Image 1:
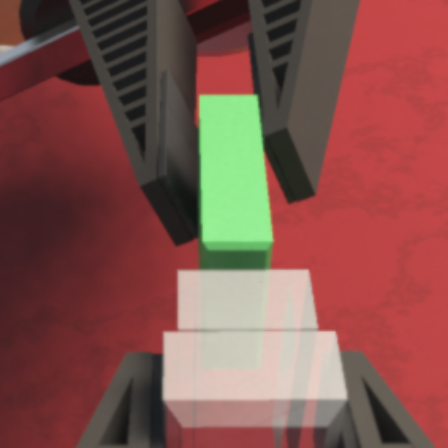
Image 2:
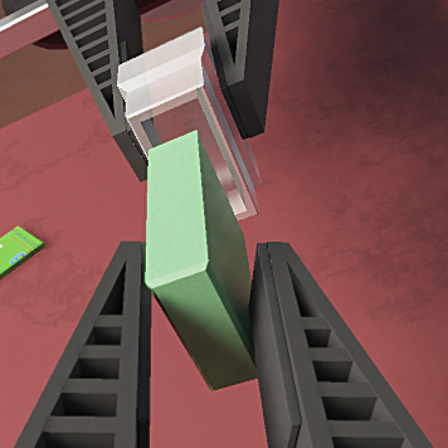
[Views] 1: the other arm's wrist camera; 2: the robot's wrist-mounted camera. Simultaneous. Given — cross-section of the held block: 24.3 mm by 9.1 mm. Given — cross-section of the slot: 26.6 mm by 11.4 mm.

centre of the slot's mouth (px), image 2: [195, 168]
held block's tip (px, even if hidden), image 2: [198, 192]
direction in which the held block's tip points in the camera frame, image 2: [0.03, -0.66, 0.75]
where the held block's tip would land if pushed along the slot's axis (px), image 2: [196, 168]
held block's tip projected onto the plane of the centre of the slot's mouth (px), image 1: [236, 357]
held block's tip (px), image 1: [233, 313]
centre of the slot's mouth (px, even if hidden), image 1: [237, 357]

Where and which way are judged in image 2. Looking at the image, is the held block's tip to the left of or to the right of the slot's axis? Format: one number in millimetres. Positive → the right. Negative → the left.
0
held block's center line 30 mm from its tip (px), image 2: [207, 299]
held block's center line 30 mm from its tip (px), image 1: [226, 186]

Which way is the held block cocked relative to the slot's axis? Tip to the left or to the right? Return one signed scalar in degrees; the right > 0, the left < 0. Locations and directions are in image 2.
0

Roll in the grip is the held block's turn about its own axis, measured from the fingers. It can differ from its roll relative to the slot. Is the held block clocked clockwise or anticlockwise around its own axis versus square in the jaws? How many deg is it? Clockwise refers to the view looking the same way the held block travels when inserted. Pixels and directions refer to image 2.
anticlockwise, 25 degrees
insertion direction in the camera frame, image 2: [0.03, -0.66, 0.75]
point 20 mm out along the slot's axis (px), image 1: [230, 259]
